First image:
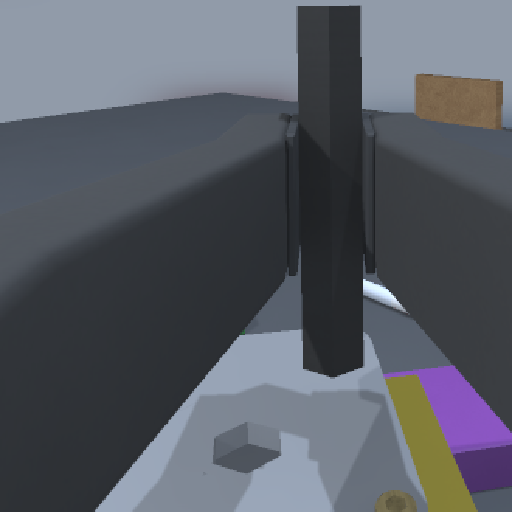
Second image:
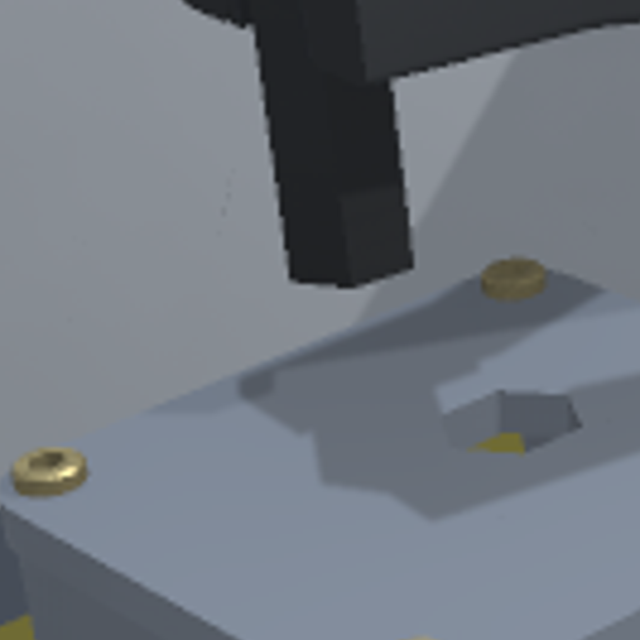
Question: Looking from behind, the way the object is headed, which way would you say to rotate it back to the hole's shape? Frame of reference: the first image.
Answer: Counterclockwise.

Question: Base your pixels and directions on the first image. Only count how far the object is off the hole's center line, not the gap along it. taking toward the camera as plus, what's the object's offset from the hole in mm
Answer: -4.6 mm

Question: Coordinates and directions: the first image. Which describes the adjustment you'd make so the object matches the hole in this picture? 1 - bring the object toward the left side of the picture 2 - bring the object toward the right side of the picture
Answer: 1
